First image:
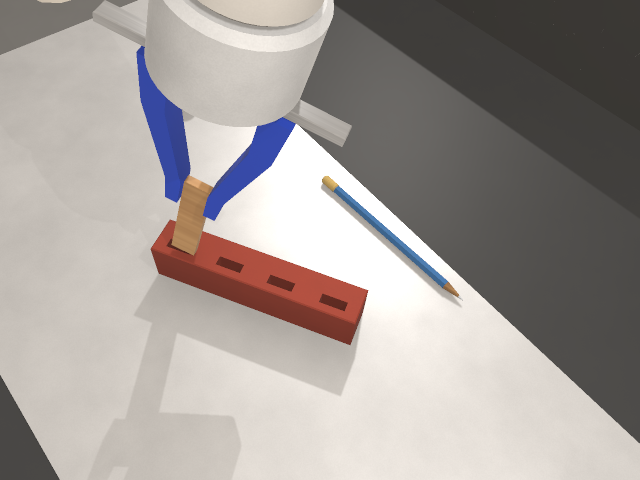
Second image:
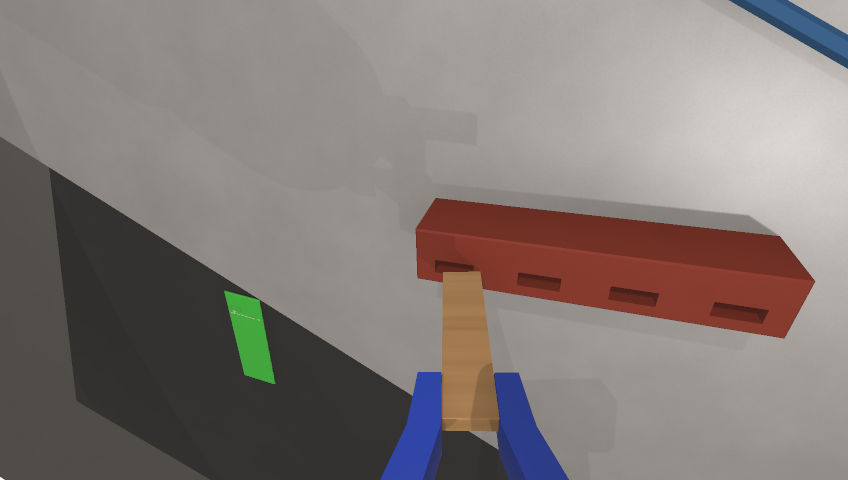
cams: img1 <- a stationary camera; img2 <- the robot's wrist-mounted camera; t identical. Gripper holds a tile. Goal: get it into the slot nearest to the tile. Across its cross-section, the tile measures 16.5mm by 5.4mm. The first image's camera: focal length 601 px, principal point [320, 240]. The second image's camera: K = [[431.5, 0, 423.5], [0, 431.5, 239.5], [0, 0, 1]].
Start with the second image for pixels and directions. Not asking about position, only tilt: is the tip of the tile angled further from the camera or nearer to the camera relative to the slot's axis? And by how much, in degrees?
further, 6°
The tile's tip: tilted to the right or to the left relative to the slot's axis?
left
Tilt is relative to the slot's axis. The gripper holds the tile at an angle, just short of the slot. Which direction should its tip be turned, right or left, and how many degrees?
Right, 14 degrees
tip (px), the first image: [184, 247]
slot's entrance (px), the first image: [180, 246]
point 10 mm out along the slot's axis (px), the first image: [178, 238]
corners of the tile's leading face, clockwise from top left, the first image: [175, 238], [197, 249], [193, 255], [171, 244]
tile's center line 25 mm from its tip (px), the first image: [188, 229]
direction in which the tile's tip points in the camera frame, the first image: [-0.30, 0.48, 0.83]
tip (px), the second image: [461, 276]
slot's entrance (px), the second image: [453, 268]
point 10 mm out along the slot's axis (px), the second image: [448, 281]
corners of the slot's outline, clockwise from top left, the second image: [434, 259], [473, 265], [473, 278], [434, 272]
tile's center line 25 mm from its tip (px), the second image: [463, 312]
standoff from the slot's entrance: 3.3 mm
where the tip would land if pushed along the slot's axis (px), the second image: [463, 272]
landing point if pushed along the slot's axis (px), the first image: [185, 249]
